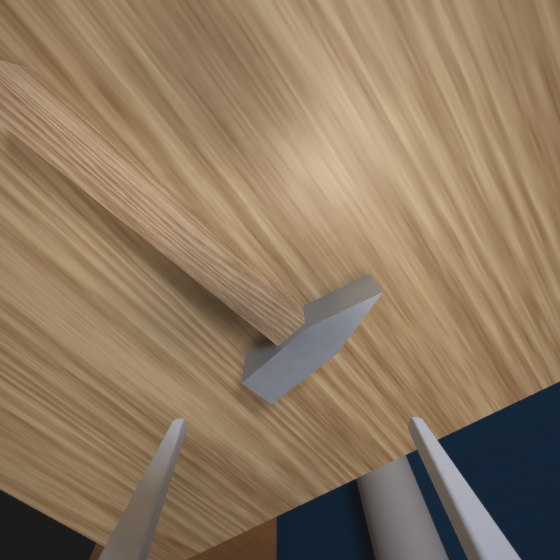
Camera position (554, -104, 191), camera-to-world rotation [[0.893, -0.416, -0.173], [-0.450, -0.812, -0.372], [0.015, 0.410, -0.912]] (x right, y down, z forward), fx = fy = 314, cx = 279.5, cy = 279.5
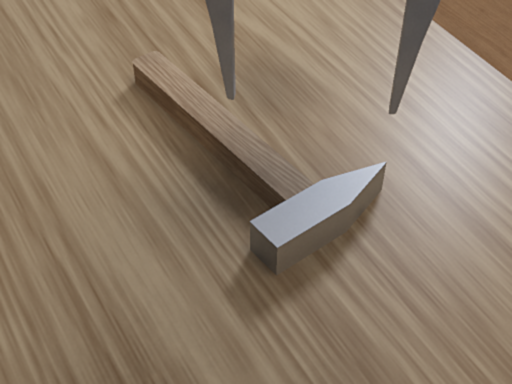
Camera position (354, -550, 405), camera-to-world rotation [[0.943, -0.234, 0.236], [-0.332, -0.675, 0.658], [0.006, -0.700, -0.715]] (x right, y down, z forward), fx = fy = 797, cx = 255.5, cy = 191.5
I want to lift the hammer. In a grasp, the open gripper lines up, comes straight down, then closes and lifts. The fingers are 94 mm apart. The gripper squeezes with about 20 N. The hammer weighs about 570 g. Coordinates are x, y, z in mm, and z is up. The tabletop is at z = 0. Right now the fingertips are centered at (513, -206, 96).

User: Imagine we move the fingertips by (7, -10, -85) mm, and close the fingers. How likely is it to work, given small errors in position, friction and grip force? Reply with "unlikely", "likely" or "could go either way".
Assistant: could go either way

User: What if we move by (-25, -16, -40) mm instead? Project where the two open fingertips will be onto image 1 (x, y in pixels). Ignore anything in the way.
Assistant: (183, 398) and (348, 397)

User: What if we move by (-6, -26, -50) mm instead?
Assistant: (224, 385) and (380, 385)

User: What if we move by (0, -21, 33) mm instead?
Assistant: (195, 541) and (463, 538)

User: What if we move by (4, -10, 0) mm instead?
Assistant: (207, 436) and (426, 434)

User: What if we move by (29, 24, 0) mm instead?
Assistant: (214, 356) and (463, 356)

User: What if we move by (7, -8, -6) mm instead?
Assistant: (212, 419) and (423, 418)

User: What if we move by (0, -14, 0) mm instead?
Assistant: (204, 445) and (418, 444)

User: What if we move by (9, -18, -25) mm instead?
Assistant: (233, 399) and (417, 398)
